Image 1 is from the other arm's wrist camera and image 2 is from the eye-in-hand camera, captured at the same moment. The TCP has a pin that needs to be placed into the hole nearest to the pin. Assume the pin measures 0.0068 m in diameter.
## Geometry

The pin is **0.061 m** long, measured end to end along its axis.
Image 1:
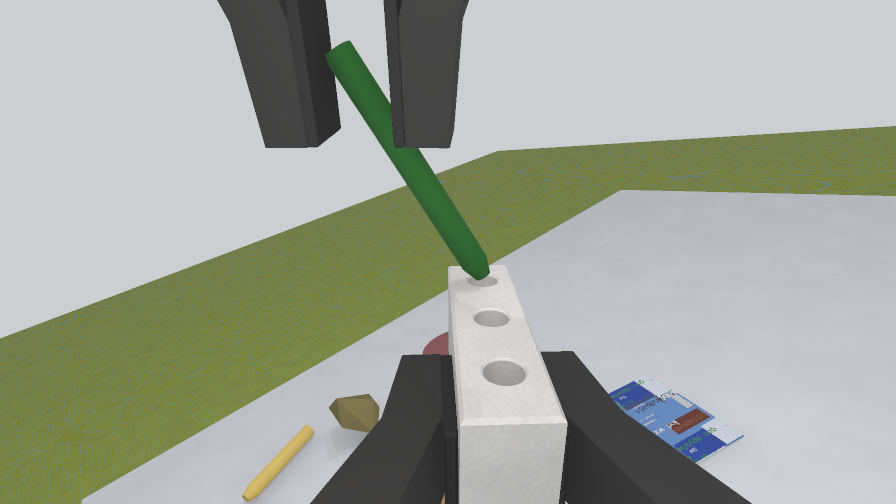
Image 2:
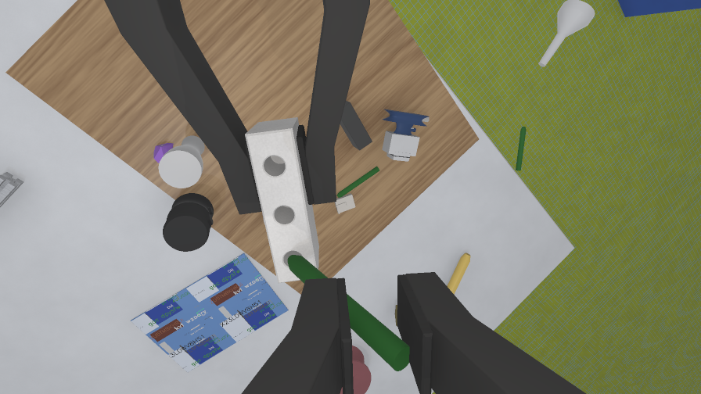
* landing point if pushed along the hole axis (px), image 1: (482, 281)
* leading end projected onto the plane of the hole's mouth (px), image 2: (292, 257)

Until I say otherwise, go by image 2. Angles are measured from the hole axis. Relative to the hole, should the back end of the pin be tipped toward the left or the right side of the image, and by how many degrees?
Toward the left side, 31.0 degrees

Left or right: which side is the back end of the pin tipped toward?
Right
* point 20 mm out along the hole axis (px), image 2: (288, 290)
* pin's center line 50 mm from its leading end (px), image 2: (375, 334)

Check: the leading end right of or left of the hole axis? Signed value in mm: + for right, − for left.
-0.4
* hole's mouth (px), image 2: (293, 260)
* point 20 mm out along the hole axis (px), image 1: (484, 203)
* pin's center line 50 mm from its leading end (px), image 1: (366, 95)

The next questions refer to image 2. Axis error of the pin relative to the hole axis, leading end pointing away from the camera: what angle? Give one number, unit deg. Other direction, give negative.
7.2

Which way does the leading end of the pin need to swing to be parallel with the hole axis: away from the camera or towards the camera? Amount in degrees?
towards, 7.2°
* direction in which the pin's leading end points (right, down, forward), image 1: [0.53, 0.80, 0.27]
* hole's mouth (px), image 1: (482, 279)
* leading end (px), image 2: (292, 259)
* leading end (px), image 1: (483, 275)
